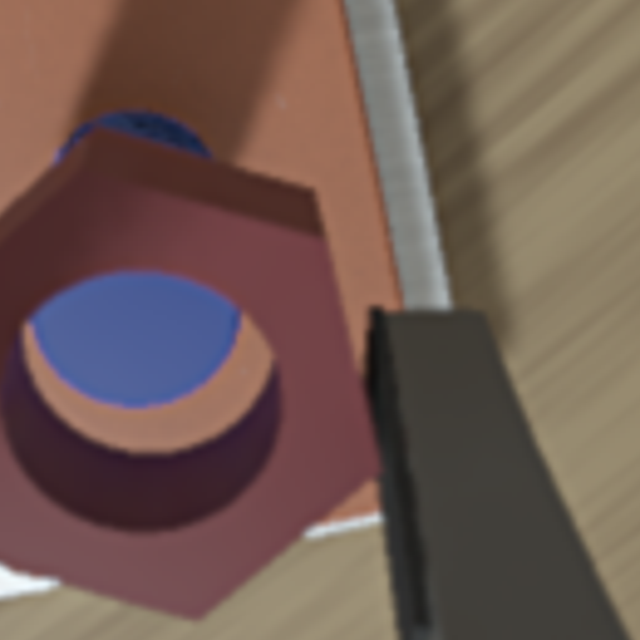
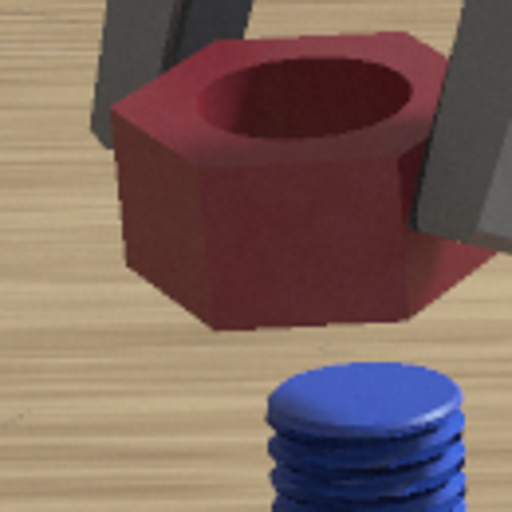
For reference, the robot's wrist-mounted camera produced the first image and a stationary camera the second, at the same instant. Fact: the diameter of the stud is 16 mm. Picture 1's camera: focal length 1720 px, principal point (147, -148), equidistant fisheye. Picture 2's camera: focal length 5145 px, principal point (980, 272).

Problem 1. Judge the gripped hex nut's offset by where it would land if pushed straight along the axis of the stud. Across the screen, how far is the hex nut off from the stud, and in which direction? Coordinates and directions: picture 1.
1 mm to the right

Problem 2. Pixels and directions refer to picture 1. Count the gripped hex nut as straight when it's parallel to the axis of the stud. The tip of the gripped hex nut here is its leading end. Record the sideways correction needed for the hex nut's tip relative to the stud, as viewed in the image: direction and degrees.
Left, 3°

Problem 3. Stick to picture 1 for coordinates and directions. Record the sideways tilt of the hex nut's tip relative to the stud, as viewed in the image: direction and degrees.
Right, 3°

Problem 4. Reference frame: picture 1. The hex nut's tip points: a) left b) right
b

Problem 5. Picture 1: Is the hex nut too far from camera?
No

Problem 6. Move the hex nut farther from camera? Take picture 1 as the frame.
Yes

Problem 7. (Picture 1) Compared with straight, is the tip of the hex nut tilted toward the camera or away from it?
The tip is tilted 5° away from the camera.

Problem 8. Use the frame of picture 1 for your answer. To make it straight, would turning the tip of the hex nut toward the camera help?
Yes

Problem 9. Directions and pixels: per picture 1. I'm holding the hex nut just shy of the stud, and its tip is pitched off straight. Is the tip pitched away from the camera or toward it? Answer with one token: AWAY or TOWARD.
AWAY
